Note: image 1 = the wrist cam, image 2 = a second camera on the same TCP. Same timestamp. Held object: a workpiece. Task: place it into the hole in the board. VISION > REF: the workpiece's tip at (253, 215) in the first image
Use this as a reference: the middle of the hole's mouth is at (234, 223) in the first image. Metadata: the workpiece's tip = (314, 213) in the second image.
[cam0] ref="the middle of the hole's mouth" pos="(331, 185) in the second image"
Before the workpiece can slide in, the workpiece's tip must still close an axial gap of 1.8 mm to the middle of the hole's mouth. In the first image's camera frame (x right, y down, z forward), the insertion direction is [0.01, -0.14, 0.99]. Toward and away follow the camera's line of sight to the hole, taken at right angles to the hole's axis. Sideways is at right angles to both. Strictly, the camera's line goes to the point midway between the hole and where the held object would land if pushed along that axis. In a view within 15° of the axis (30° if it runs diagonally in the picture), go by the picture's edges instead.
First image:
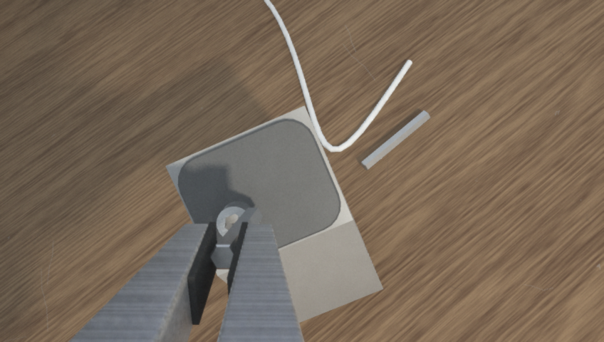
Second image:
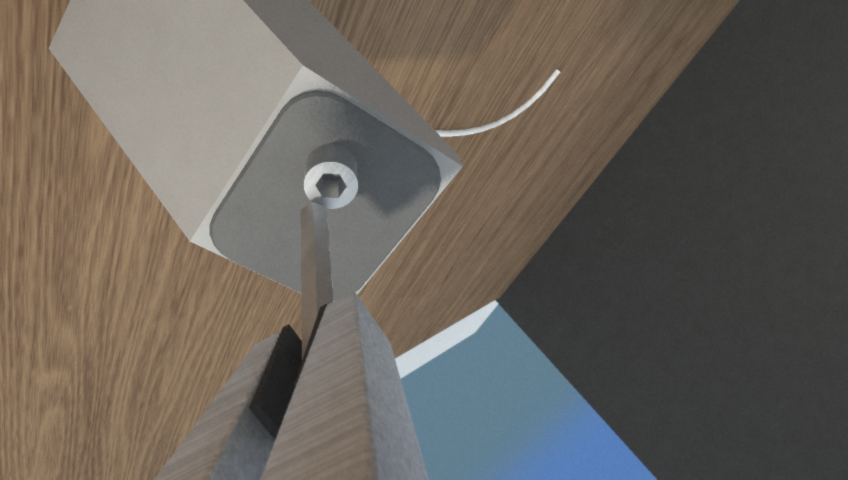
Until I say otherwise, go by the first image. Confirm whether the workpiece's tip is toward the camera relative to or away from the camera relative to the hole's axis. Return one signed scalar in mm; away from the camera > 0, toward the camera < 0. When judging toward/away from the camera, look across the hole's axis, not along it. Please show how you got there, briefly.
The first image: leading end at (253, 215), hole at (234, 223)
The second image: leading end at (314, 213), hole at (331, 185)
Let g be the gap along the axis, d the offset away from the first image's camera, and s the offset to the right in the first image
s ≈ 5.1 mm
In the first image it looks -6.4 mm out along the axis: 0.29 g + 0.95 d - 0.04 s = -6.4
In the second image it looks 7.5 mm out along the axis: 0.49 g - 0.87 d + 0.1 s = 7.5
Solving: g = 1.7 mm, d = -7.1 mm
So: -7.1
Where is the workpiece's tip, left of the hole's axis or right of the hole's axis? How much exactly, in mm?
5.1 mm right
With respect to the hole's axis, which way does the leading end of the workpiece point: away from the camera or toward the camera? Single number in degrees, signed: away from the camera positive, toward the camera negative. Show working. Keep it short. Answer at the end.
Leading end at (253, 215)
50 mm back along its center line: (228, 249)
If it were straight, that would be at (233, 257)
The difference has a component of 4.9 px toward the camera
At about 3.34 px/mm, that's 4.9 / 3.34 = 1.5 mm
Its tail end leans asin(1.5 / 50) = 2° that way, so its leading end points away from the camera
So: 2
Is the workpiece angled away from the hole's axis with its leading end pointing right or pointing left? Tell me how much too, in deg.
3° right
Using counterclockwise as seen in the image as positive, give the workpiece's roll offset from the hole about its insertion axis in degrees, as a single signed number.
-23
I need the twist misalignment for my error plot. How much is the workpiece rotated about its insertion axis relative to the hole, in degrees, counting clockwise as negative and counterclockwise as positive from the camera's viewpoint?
-23°
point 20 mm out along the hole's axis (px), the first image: (225, 238)
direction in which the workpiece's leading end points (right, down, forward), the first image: [0.04, -0.10, 0.99]
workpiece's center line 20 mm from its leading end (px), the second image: (316, 258)
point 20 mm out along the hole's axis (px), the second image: (330, 226)
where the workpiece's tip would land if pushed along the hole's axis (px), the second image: (314, 210)
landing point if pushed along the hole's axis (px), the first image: (253, 214)
